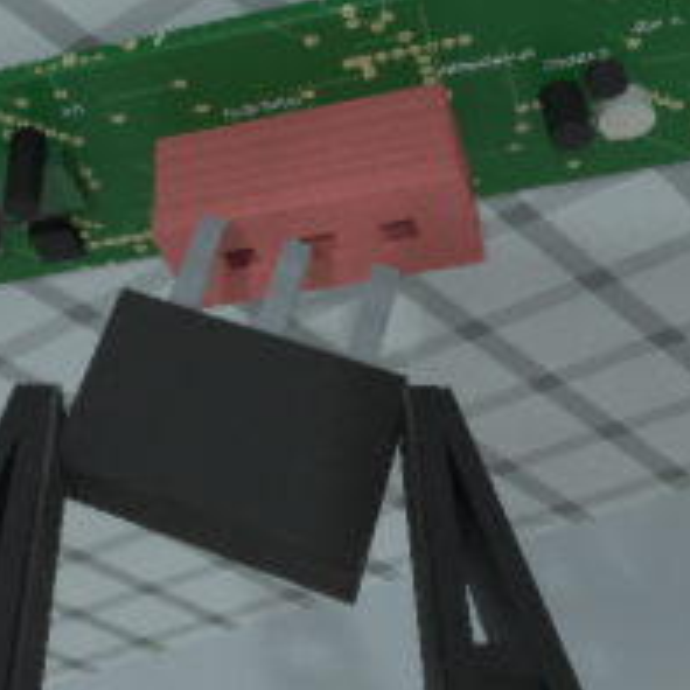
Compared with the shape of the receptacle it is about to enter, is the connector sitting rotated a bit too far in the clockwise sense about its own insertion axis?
Yes
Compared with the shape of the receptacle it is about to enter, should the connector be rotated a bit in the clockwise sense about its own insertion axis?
No
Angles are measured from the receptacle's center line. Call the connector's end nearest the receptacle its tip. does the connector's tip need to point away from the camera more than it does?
yes
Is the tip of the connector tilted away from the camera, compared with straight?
No
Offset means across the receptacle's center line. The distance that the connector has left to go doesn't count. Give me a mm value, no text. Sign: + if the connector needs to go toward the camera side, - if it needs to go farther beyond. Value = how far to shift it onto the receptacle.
-9.7
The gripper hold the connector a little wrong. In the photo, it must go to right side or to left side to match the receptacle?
Right side
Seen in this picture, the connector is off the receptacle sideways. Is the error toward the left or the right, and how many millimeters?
Toward the left, 2.0 mm
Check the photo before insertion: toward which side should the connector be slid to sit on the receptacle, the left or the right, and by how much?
The right, 2.0 mm
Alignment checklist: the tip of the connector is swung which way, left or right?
right
